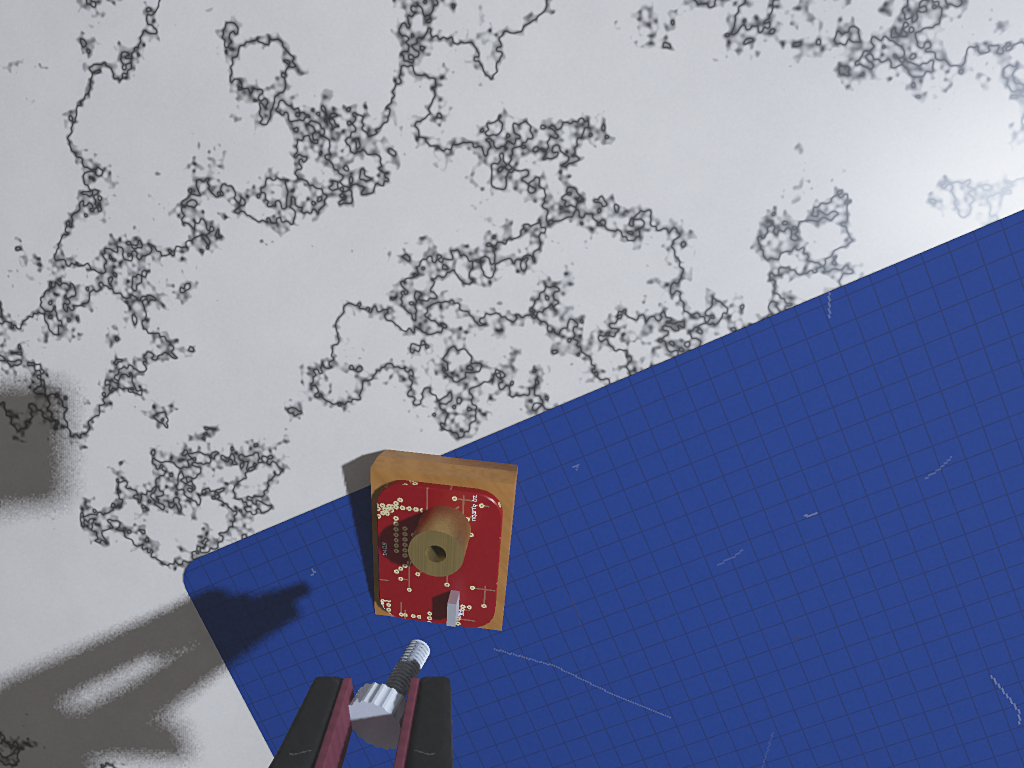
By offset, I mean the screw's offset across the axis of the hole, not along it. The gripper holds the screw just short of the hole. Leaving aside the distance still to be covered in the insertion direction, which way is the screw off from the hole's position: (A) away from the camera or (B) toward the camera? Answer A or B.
A
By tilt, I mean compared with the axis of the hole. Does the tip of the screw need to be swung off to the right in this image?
No.
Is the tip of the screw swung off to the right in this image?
Yes.
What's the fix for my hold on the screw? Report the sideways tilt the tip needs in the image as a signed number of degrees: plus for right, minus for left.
-11°
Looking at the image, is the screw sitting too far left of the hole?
No
